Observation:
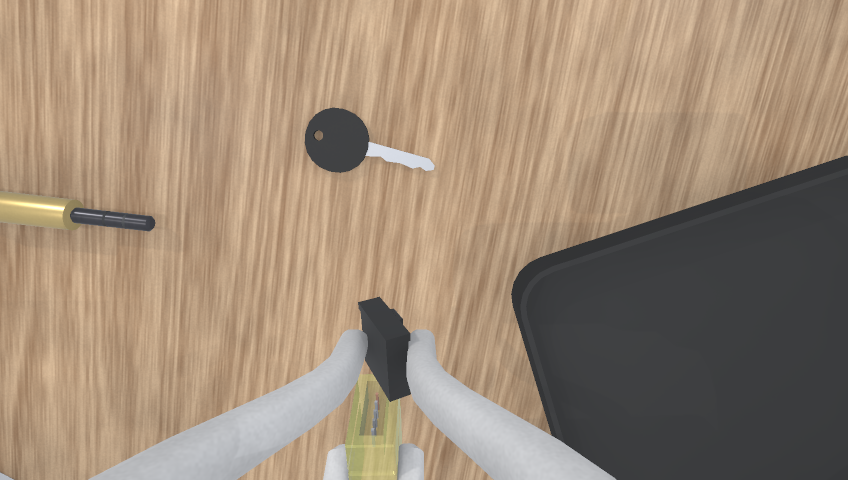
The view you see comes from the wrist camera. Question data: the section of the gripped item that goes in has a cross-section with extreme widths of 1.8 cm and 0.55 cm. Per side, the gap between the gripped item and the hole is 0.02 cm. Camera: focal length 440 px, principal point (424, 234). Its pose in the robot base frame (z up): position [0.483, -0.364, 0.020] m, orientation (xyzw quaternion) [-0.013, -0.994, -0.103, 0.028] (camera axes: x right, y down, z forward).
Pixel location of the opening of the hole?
(374, 406)
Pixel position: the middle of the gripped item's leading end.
(386, 377)
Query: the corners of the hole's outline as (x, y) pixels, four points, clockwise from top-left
(367, 380), (388, 380), (383, 435), (358, 435)
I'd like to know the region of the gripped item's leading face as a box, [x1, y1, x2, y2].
[365, 355, 410, 403]
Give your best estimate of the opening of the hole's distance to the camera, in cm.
12.3 cm
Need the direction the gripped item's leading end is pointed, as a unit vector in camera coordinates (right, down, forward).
[0.03, 0.93, 0.36]
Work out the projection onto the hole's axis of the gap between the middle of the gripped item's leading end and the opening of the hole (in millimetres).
6.8 mm
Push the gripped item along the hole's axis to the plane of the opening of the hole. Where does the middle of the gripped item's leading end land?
(387, 397)
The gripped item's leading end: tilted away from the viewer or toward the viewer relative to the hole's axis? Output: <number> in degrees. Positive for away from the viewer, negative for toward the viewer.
-4
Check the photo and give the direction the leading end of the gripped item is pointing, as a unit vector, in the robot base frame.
[-0.01, 0.99, -0.16]
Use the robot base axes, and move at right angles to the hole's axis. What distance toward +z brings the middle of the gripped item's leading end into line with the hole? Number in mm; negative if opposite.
2.7
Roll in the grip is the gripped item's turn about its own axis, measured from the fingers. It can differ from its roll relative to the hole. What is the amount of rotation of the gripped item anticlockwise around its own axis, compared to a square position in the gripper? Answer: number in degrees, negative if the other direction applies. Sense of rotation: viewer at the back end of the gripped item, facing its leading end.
26
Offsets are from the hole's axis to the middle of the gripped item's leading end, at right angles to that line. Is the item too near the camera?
No
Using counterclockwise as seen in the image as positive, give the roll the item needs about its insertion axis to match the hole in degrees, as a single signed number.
-26
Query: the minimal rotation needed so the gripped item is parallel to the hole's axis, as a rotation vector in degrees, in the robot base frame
[-4, 0, -1]
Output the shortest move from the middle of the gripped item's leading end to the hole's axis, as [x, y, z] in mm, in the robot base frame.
[3.3, 0.6, 2.7]
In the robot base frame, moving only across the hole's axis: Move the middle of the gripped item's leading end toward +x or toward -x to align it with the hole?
+x
